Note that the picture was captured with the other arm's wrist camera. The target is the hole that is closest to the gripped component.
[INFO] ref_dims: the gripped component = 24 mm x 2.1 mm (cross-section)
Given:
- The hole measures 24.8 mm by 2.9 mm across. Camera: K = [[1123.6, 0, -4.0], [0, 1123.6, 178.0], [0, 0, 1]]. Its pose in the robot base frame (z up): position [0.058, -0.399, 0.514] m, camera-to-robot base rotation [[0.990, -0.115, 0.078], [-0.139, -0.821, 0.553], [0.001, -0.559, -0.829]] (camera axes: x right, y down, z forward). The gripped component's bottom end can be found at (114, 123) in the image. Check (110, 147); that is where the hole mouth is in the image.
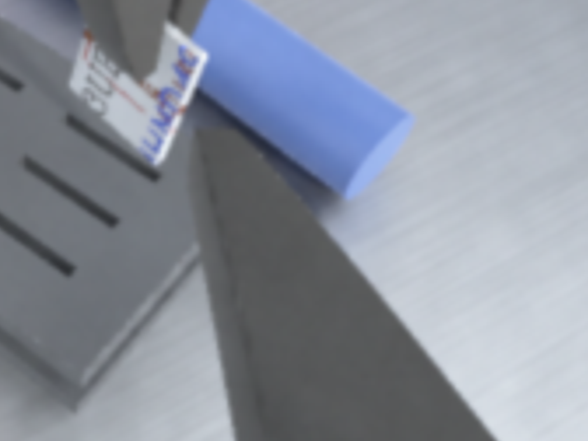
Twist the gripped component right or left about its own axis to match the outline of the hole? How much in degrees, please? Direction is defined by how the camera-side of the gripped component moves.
7 degrees right
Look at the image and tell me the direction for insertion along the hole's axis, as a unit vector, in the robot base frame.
[0.00, 0.00, -1.00]
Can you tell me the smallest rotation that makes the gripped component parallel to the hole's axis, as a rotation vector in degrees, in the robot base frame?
[-1, -7, 0]
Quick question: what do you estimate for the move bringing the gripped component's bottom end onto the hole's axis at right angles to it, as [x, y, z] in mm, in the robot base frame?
[0.3, 1.4, 0.0]
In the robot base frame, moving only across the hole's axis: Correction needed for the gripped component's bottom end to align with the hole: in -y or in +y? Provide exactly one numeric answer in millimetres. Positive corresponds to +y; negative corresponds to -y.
1.4
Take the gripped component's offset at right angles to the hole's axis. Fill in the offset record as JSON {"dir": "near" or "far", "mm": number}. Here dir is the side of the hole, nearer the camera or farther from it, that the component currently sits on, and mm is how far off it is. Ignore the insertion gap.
{"dir": "near", "mm": 1.5}
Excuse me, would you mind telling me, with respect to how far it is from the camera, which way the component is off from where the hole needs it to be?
Too near the camera
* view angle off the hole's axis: 36 degrees
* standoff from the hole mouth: 10.3 mm
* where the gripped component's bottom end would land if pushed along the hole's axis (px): (110, 153)
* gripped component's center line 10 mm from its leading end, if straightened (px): (119, 91)
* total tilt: 7 degrees
